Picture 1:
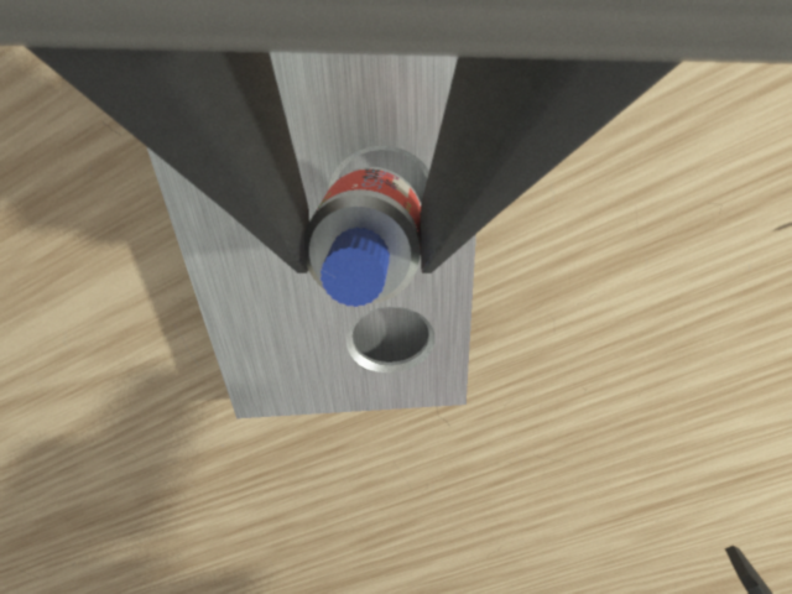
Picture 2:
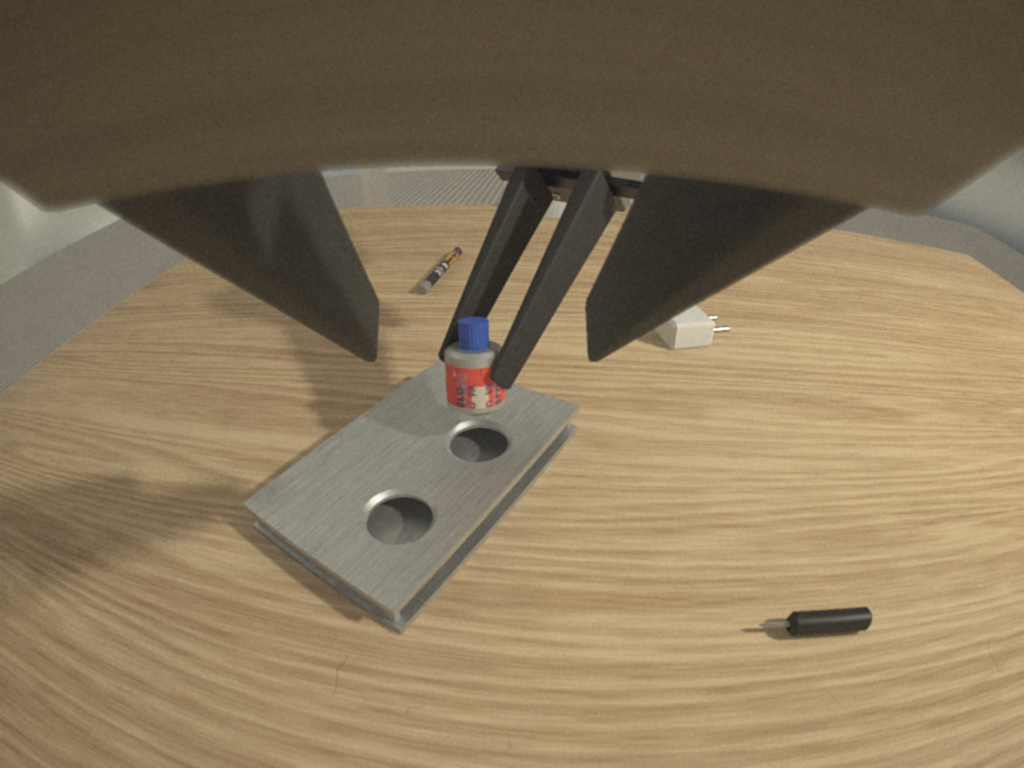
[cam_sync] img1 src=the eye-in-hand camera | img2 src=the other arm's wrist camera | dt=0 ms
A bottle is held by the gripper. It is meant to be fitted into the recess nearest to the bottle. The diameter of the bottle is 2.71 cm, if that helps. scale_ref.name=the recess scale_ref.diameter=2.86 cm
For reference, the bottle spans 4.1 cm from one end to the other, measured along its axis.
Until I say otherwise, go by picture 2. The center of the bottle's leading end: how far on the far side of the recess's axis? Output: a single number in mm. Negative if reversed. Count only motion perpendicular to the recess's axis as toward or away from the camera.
4.6
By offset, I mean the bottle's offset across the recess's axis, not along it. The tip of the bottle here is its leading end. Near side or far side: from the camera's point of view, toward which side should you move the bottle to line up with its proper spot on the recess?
Near side
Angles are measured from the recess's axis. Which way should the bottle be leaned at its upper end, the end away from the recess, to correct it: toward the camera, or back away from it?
Toward the camera
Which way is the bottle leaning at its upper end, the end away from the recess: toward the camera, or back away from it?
Back away from it
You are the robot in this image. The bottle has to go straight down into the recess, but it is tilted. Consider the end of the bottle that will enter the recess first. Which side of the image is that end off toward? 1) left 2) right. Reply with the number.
1
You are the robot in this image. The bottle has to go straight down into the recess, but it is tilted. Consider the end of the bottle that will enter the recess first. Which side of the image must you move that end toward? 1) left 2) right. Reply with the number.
2
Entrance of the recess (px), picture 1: (382, 197)
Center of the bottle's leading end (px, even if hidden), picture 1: (373, 214)
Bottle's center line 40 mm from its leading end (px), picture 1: (353, 276)
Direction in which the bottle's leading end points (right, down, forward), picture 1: [0.07, -0.46, 0.89]
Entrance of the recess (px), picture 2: (478, 439)
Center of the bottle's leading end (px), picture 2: (476, 405)
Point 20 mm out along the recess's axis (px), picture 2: (476, 405)
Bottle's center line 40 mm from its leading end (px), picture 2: (473, 322)
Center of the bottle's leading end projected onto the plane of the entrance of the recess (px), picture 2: (478, 433)
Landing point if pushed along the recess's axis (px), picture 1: (372, 186)
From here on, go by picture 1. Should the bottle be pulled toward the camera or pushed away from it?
pushed
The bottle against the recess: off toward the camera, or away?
toward the camera
